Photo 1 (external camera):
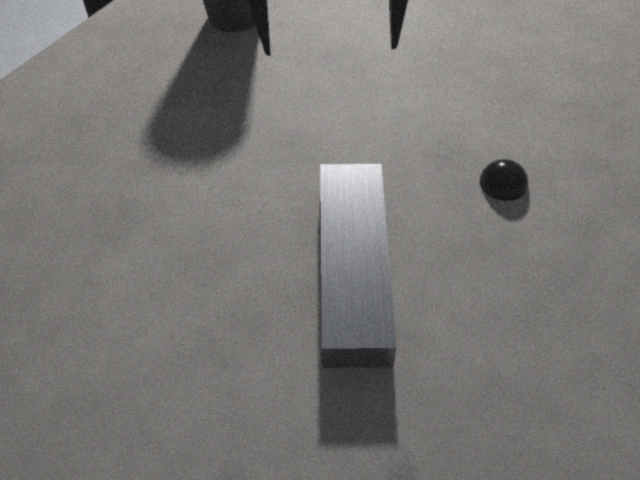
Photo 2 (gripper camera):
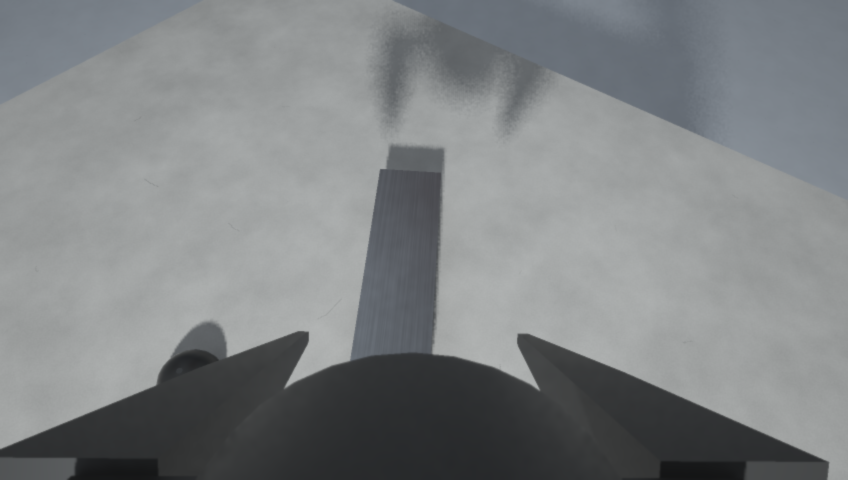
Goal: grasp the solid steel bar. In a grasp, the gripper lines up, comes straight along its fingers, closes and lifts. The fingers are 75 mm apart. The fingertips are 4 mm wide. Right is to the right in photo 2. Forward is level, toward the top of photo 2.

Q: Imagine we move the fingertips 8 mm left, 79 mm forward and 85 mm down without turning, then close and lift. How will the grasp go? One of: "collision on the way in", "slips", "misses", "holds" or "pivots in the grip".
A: slips

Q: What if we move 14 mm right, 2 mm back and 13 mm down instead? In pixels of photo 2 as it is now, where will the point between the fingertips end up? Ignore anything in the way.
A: (449, 356)

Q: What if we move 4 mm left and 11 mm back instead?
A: (402, 368)

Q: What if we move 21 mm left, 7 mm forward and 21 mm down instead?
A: (361, 341)
